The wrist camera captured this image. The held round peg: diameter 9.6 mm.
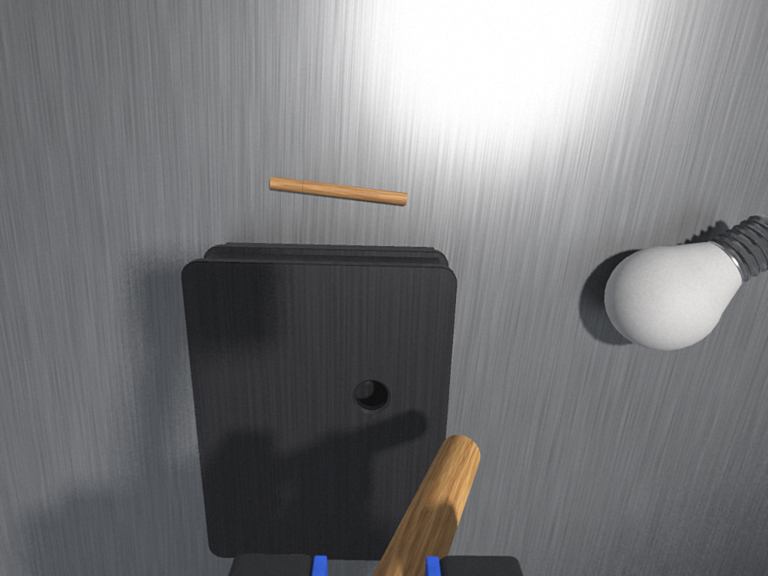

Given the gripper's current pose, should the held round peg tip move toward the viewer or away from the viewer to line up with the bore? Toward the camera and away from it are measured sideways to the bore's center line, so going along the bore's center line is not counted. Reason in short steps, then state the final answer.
Tip at [461, 451], bore at [371, 397]
Gap along the axis ≈ 33.0 mm
Pushed straight in, it lands at [444, 385]
Its miss has a component of 4.5 px toward the viewer
Scale that way ≈ 2.91 px/mm
Offset = 4.5 / 2.91 = 1.5 mm
=> Away
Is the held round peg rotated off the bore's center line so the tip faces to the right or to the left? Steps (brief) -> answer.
Tip at [461, 451]
30 mm back along its center line: [430, 523]
If it were straight, that would be at [486, 551]
The difference has a component of 52.9 px to the left
At about 5.43 px/mm, that's 52.9 / 5.43 = 9.7 mm
Its rear end leans asin(9.7 / 30) = 19° that way, so its tip points to the right
=> Right
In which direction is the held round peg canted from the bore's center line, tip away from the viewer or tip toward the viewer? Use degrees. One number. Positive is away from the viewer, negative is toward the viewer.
11
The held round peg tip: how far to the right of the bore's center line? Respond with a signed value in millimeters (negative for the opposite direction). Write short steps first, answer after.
Tip at [461, 451], bore at [371, 397]
Gap along the axis ≈ 33.0 mm
Pushed straight in, it lands at [444, 385]
Its miss has a component of 73.8 px to the right
Scale that way ≈ 3.27 px/mm
Offset = 73.8 / 3.27 = 22.6 mm
=> 22.6
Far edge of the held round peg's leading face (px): [461, 465]
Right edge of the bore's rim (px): [387, 395]
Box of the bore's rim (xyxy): [355, 382, 387, 411]
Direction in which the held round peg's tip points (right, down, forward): [0.34, -0.14, 0.93]
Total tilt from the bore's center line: 22 deg
